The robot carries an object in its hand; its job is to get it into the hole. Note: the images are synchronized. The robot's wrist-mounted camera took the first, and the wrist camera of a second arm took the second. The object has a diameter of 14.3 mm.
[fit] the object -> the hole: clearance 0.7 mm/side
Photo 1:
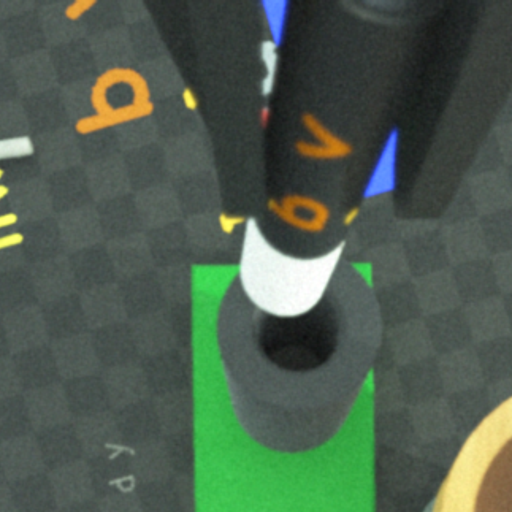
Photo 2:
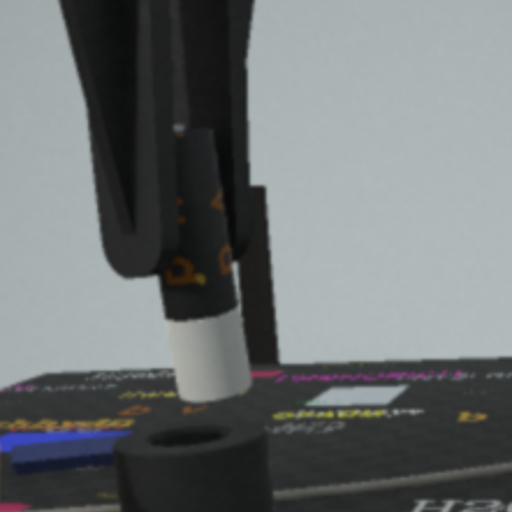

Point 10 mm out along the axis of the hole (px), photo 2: (183, 385)

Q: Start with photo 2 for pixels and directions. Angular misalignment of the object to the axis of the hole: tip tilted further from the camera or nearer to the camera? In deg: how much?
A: 7° further

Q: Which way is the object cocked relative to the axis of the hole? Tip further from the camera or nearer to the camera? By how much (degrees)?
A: 7° further
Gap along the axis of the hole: 8.5 mm
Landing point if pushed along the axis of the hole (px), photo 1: (281, 298)
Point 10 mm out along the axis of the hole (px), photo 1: (302, 301)
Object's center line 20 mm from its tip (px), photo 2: (198, 290)
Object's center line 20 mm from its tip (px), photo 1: (307, 192)
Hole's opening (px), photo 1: (299, 327)

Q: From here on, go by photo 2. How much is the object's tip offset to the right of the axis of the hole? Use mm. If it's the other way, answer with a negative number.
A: 6.1

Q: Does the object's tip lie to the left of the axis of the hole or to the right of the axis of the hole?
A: Right
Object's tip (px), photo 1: (282, 274)

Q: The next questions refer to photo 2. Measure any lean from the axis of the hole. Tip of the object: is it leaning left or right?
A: Right.
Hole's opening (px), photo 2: (189, 435)
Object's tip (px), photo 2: (215, 390)
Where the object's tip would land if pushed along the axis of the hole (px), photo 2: (220, 433)
